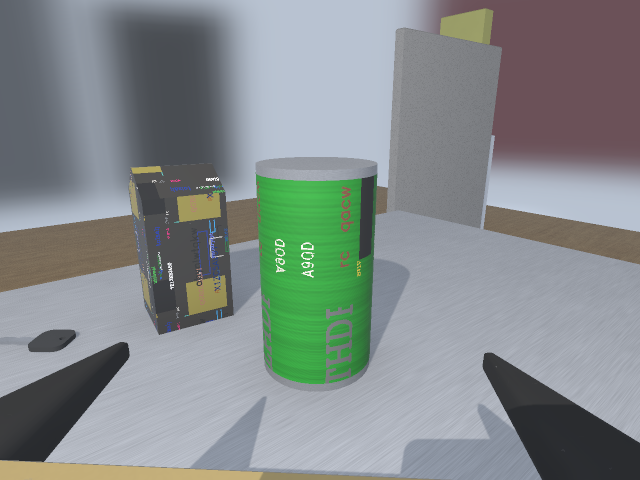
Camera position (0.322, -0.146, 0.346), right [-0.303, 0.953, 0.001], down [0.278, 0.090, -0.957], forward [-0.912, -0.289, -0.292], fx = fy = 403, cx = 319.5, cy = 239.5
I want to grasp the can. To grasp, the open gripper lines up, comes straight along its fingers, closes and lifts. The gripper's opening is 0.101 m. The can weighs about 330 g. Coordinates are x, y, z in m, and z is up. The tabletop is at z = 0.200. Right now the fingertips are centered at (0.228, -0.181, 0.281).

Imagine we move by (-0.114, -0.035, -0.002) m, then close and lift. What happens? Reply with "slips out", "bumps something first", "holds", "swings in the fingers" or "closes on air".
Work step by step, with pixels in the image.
Open fingertips: (224, 238) and (402, 241)
Their height above the table: 0.079 m
Way in: clear.
The fingers overlap it by 0.030 m from their tips.
Width at the pads: 0.065 m
Once gripped, the pads press on it about 5° from head-on.
Weight: about 330 g
Center of mass: (316, 267)
The pads can hold that.
Answer: holds

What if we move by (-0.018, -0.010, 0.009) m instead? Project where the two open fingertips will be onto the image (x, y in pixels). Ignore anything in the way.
(139, 291) and (448, 298)

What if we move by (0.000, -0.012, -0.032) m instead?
(111, 430) and (428, 443)
